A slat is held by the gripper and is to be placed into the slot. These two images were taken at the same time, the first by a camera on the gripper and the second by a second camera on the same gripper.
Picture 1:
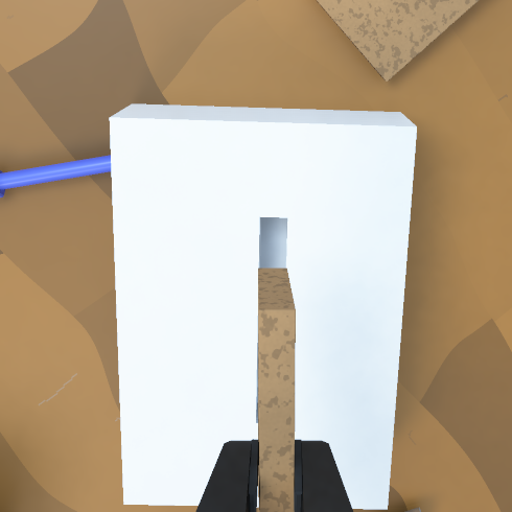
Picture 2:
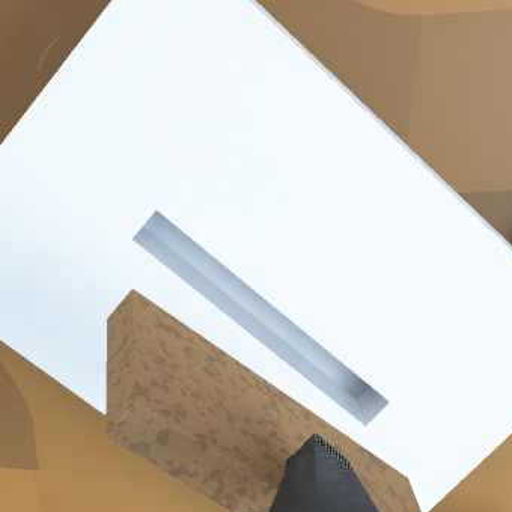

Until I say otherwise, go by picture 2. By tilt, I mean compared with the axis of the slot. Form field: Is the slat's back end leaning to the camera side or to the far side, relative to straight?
The back end leans 7.0° to the far side.

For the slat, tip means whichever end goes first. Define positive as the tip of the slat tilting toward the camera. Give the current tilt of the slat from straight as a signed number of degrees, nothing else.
7.0

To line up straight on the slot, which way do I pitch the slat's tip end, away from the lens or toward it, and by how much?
Away from the lens, 7.0°

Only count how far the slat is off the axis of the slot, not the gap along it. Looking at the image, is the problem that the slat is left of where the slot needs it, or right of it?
It's left of it.

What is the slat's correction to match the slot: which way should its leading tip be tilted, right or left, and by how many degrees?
Right, 2.7 degrees

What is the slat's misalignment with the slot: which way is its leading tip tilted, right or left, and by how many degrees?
Left, 2.7 degrees
